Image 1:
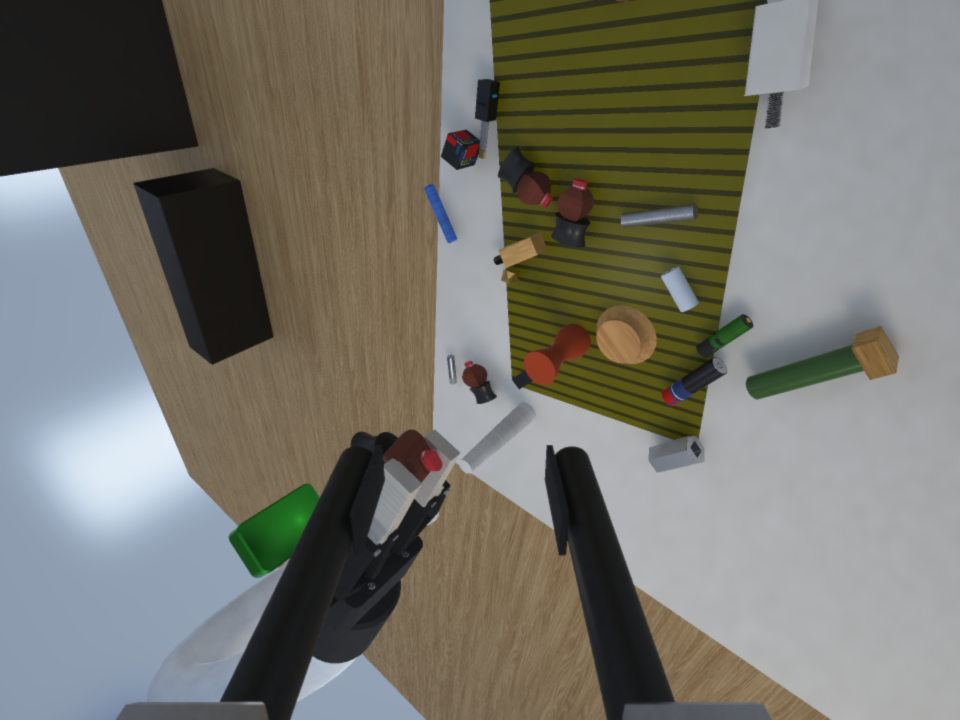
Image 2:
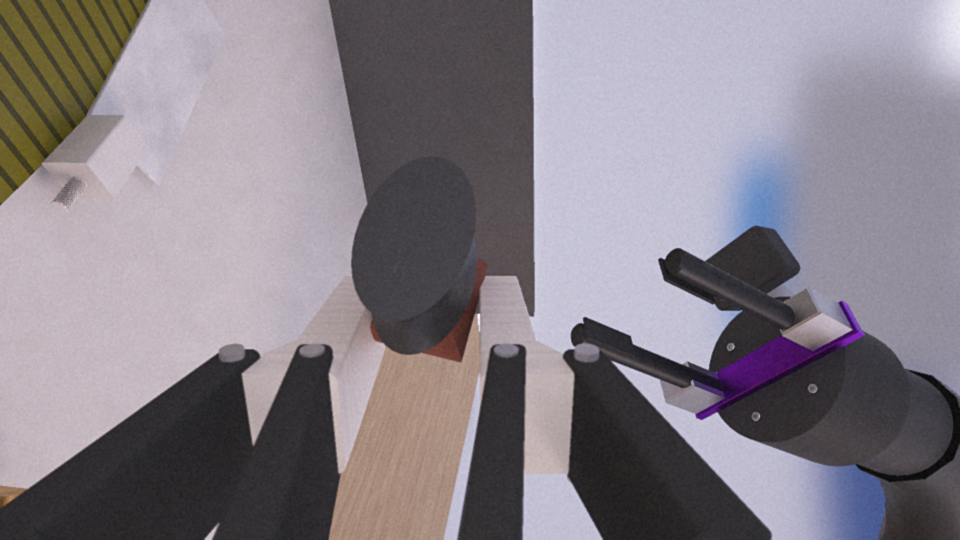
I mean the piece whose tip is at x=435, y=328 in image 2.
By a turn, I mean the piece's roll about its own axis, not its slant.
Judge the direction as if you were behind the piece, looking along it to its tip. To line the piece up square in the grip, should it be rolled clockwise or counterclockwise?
Counterclockwise

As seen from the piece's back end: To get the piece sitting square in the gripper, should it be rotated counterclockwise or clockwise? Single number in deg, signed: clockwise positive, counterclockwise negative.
-14

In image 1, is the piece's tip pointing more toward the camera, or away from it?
Toward
